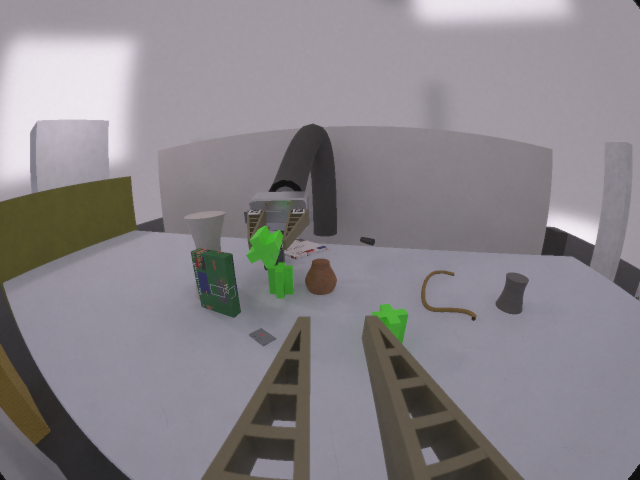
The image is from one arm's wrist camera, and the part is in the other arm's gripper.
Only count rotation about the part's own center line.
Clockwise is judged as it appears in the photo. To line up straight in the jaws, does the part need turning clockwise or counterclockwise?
clockwise
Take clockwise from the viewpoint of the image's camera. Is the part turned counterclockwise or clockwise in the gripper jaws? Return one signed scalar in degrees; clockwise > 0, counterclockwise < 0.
-26
